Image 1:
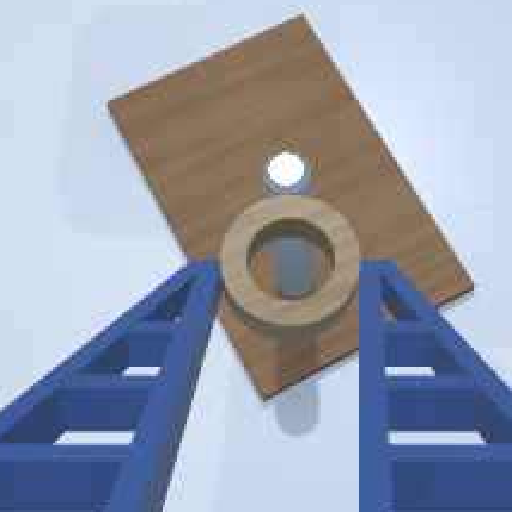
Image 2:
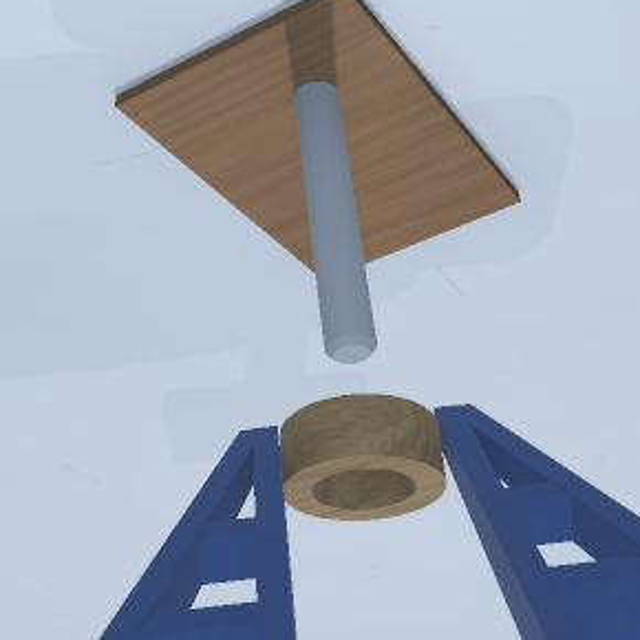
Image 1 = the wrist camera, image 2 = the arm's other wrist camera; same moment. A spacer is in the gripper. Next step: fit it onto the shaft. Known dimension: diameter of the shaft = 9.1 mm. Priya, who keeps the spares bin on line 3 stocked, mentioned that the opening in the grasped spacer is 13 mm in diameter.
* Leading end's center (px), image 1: [290, 276]
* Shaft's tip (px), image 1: [286, 169]
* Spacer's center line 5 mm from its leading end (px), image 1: [290, 265]
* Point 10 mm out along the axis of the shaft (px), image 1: [284, 145]
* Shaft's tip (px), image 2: [351, 354]
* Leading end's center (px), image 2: [358, 429]
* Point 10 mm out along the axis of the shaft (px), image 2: [359, 411]
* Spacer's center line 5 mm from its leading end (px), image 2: [362, 467]
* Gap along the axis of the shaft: 26.6 mm
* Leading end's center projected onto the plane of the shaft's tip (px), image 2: [334, 254]
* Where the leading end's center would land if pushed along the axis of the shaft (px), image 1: [295, 329]

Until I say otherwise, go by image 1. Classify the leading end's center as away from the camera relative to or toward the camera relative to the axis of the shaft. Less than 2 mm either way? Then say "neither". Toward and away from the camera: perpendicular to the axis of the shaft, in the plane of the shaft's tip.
Toward

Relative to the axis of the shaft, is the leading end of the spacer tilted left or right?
Left

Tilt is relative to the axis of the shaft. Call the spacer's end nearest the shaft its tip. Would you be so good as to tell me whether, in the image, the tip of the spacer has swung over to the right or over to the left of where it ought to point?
It has swung 3° over to the left.
